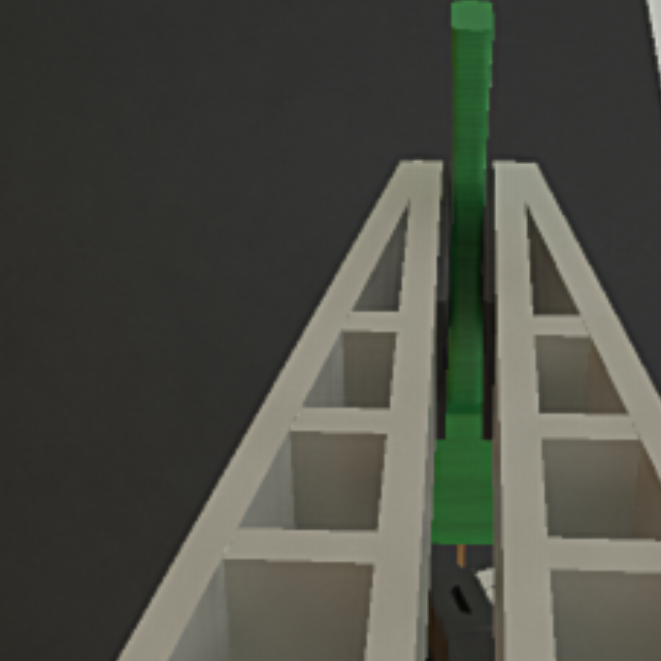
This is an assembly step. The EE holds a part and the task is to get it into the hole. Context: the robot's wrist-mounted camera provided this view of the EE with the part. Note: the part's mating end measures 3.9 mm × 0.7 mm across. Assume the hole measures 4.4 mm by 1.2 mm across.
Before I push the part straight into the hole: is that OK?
Not yet. Twist the part 20 degrees counterclockwise, as seen from its tail end. Then guide it straight in.
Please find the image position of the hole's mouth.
[460, 600]
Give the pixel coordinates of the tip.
[460, 554]
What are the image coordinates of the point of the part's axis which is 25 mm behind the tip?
[464, 358]
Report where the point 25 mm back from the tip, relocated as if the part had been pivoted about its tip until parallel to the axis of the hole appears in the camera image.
[463, 358]
